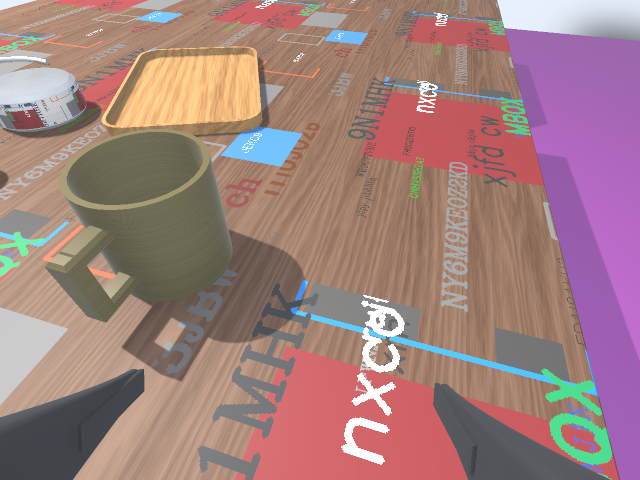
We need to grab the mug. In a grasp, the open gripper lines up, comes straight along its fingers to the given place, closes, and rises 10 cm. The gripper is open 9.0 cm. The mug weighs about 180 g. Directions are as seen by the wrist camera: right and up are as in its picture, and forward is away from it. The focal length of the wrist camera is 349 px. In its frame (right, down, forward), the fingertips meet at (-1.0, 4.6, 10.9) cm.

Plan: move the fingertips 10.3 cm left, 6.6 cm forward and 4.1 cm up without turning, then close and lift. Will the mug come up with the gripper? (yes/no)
yes
